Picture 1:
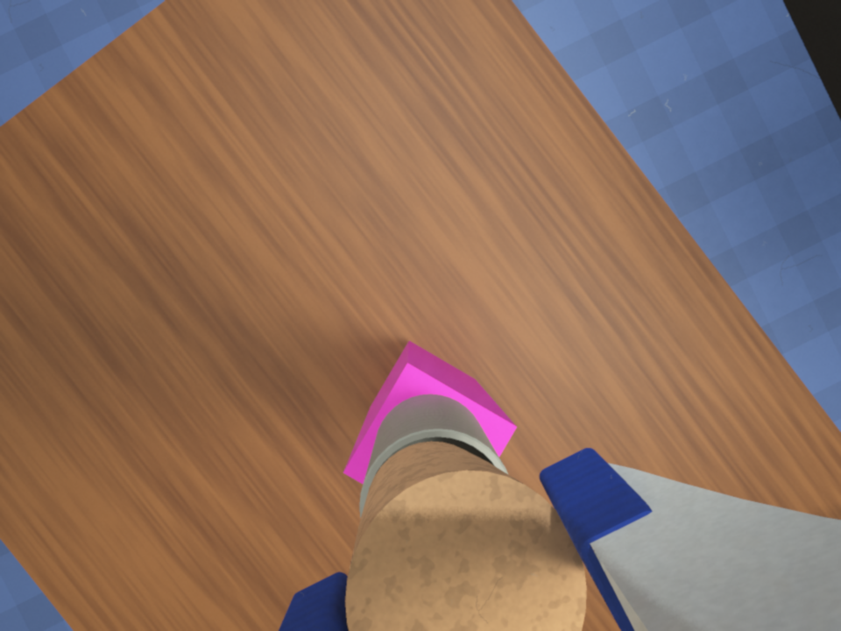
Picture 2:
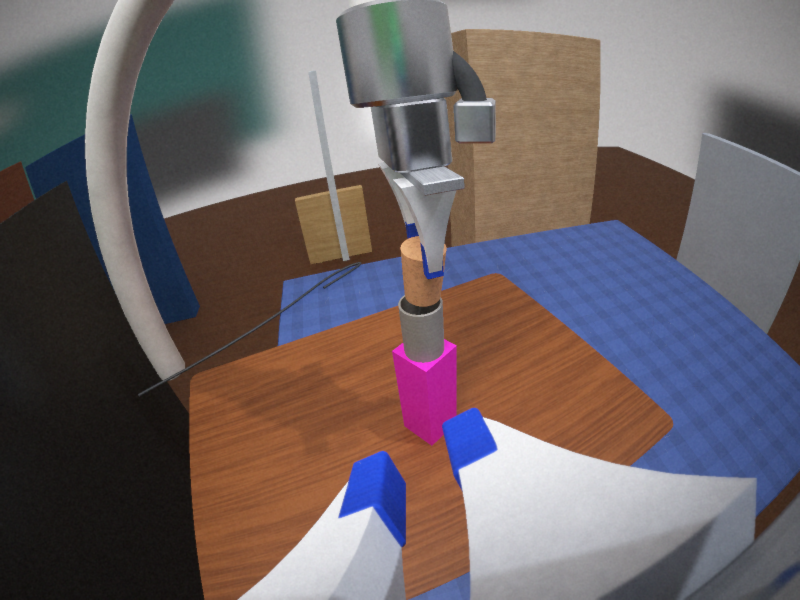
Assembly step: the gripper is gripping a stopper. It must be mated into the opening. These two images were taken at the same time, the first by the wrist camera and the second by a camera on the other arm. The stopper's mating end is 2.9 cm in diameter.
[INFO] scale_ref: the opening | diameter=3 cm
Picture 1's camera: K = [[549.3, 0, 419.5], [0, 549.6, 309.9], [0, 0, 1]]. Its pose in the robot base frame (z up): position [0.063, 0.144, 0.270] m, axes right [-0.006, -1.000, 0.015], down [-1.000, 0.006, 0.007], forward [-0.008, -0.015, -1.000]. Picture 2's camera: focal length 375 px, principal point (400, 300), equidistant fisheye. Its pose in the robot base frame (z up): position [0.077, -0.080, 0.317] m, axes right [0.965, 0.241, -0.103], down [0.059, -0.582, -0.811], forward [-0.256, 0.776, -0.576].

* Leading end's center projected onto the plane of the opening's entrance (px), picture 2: (423, 301)
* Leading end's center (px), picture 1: (431, 508)
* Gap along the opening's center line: 6.3 mm
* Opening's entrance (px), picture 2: (420, 302)
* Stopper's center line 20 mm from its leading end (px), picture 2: (423, 272)
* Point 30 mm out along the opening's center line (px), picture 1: (446, 577)
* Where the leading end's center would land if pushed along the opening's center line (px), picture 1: (430, 497)
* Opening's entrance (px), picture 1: (437, 507)
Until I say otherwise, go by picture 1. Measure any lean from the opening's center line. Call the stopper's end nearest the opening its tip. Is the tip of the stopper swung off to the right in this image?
No.
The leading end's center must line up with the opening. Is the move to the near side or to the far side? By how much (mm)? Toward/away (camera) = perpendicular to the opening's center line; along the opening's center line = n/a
Far side, 2.2 mm
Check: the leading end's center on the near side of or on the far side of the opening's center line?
Near side
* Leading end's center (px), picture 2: (422, 294)
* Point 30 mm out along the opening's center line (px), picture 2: (417, 267)
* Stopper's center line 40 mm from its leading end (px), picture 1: (467, 592)
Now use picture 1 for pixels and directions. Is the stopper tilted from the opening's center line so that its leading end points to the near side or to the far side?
Far side
